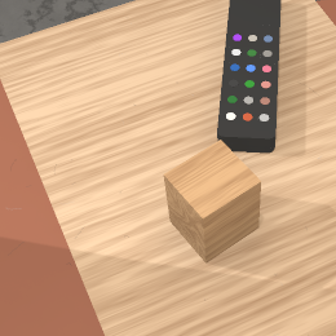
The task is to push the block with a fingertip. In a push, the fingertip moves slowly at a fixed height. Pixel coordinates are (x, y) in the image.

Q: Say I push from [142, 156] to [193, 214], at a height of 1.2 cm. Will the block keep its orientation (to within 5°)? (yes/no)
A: no
